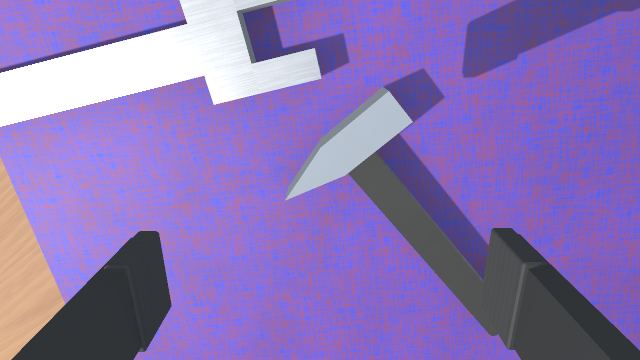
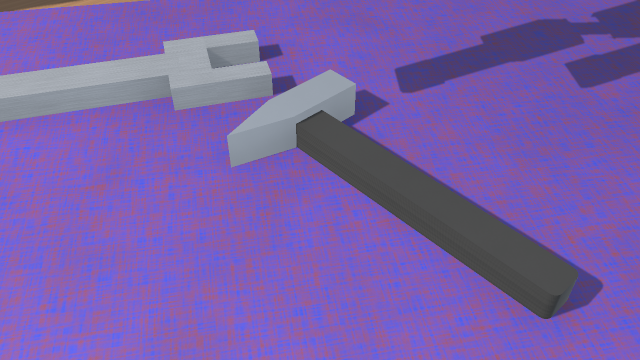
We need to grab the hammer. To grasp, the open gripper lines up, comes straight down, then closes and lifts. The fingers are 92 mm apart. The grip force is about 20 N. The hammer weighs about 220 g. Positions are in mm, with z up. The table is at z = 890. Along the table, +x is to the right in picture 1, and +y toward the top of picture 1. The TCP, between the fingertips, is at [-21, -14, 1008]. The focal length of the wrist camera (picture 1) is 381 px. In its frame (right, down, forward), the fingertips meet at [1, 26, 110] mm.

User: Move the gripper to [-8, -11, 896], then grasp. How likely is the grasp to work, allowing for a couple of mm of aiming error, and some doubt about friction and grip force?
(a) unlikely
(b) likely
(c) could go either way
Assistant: c

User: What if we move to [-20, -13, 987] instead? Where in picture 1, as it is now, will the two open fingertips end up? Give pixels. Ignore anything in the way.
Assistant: [192, 232] and [462, 230]

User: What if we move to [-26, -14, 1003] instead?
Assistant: [154, 260] and [459, 258]
